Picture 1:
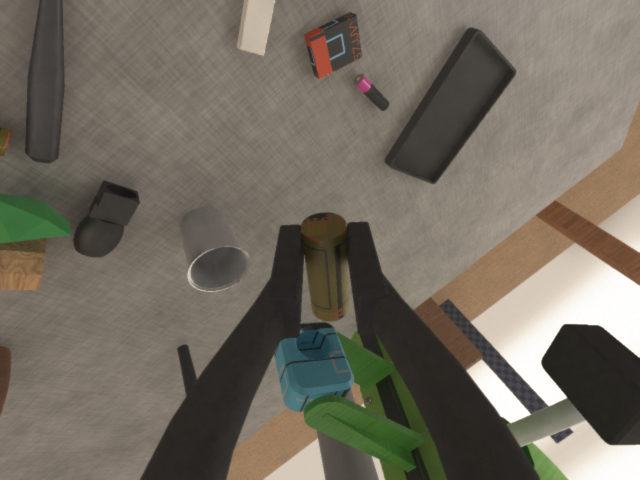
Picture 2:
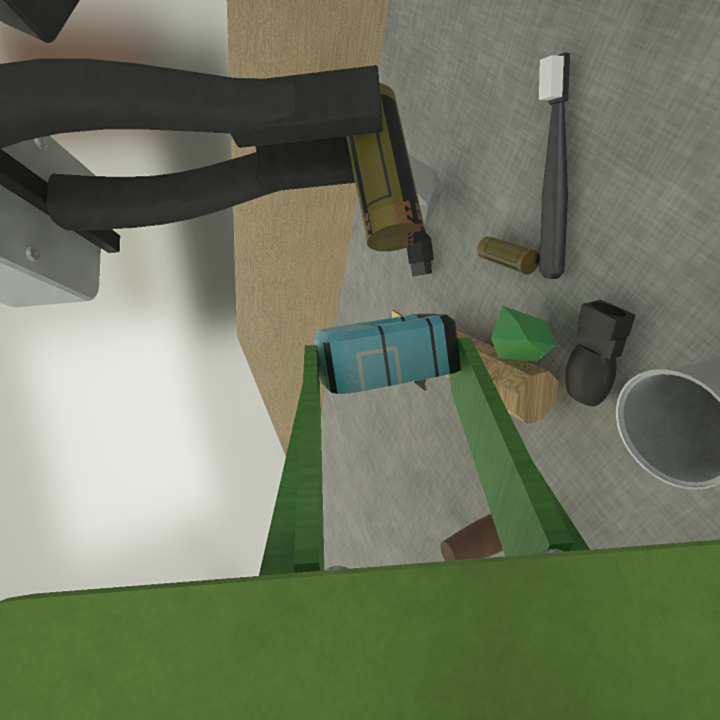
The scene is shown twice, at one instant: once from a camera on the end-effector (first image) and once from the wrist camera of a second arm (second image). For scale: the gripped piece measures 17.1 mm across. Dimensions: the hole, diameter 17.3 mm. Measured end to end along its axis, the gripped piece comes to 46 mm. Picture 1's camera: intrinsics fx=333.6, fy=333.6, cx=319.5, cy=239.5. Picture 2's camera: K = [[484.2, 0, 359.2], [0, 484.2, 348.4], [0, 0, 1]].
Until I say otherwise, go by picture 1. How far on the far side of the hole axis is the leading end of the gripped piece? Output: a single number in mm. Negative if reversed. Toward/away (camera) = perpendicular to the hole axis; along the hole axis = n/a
+3.0

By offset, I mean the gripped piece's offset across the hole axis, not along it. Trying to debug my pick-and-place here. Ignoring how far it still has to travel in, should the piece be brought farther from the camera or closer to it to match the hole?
Closer

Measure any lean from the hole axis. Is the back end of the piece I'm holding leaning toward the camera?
Yes.

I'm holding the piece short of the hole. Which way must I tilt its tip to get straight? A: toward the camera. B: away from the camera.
A
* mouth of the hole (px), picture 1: (314, 342)
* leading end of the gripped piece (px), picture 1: (330, 306)
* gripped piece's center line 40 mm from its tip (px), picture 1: (324, 237)
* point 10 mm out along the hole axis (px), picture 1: (319, 329)
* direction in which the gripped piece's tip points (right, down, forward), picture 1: [0.07, 0.78, 0.62]
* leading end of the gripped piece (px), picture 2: (396, 238)
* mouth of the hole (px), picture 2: (397, 319)
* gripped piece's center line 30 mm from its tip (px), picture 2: (377, 147)
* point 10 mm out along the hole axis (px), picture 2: (392, 285)
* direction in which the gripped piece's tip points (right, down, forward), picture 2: [0.17, 0.96, -0.23]
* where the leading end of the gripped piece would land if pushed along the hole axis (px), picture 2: (407, 318)
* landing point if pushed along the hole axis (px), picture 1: (316, 338)

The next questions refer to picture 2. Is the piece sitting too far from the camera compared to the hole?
No

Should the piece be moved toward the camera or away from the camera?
away from the camera

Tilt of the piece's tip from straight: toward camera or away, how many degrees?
Toward, 20°

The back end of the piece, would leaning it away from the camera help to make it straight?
No
